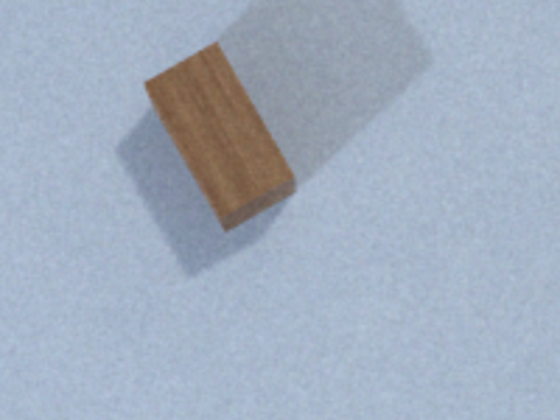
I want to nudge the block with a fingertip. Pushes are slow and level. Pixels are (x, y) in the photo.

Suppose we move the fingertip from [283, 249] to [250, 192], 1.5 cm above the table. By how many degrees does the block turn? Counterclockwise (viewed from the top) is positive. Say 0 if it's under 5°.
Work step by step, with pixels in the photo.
In the photo, it goes mostly up.
The center of mass is at [221, 139].
The push's line passes through the center of mass.
Pushing up, through the center of mass, slides it with almost no turn.
Answer: 0
